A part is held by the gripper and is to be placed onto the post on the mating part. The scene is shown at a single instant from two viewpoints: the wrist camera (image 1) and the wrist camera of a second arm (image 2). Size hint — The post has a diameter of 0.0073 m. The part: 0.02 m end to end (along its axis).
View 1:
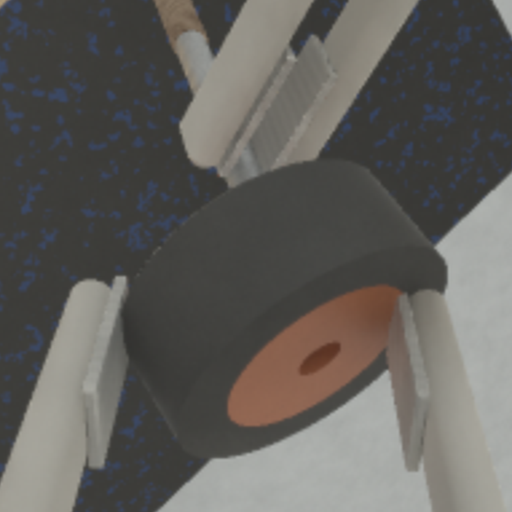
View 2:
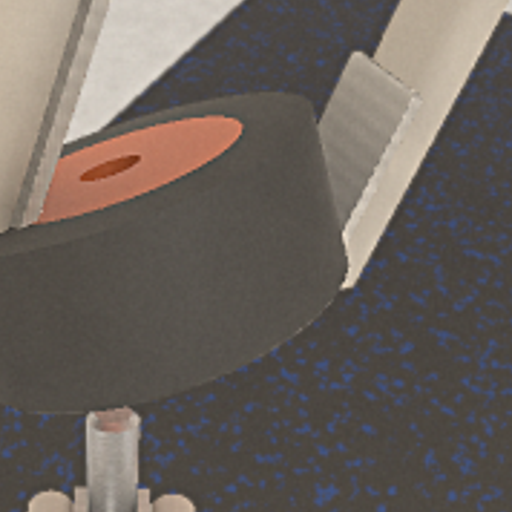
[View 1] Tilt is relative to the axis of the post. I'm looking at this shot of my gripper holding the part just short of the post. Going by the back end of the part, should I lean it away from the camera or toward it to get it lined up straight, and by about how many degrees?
Toward the camera, 16.4°

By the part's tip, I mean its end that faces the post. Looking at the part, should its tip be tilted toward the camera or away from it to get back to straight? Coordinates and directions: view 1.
away

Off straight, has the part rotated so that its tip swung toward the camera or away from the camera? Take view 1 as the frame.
Toward the camera

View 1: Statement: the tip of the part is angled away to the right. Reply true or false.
false

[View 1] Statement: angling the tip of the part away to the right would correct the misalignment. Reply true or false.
true

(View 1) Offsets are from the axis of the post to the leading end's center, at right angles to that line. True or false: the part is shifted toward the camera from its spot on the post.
True

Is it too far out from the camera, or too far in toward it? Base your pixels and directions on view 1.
Too far in toward the camera, 4.2 mm.

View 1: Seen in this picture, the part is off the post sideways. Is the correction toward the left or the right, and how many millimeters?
Toward the right, 4.3 mm

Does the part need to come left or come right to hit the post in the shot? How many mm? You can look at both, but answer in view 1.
Right, 4.3 mm

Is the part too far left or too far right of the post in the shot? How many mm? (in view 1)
Left, 4.3 mm
